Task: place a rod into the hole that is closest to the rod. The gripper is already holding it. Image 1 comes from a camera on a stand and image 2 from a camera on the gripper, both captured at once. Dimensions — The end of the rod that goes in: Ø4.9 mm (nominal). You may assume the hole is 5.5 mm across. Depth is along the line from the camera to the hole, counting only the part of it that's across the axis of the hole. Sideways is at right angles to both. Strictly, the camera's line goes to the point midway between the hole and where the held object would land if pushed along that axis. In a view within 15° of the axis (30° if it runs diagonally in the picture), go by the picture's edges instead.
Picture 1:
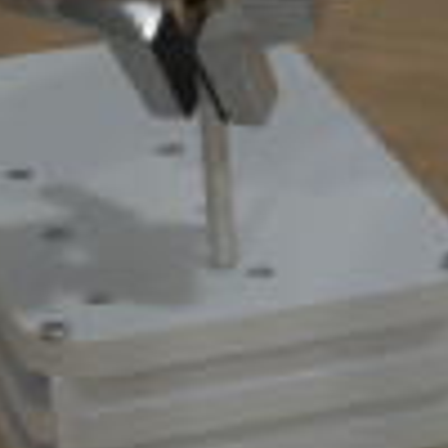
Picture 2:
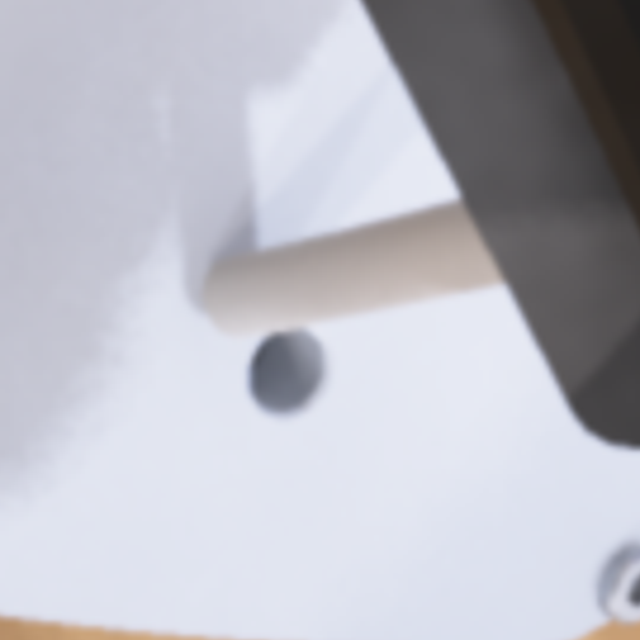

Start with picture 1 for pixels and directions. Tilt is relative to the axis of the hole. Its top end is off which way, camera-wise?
Away from the camera.

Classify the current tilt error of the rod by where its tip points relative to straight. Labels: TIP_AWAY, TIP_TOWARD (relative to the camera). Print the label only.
TIP_TOWARD

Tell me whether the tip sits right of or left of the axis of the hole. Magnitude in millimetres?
6.7 mm left

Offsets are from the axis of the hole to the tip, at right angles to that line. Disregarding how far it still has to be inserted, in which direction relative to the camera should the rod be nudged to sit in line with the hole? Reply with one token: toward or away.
toward

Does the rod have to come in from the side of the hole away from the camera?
Yes

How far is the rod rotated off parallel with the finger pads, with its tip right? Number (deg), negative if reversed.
9
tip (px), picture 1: [223, 263]
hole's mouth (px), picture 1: [260, 271]
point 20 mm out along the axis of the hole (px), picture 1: [254, 171]
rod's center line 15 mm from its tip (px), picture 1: [217, 182]
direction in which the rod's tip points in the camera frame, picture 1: [0.08, 1.00, 0.03]
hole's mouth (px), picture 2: [290, 370]
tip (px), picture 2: [235, 297]
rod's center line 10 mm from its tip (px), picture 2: [356, 271]
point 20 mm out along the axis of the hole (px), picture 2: [505, 462]
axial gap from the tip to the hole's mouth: 1.1 mm
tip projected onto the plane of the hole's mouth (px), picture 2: [226, 293]
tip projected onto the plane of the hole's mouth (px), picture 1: [223, 268]
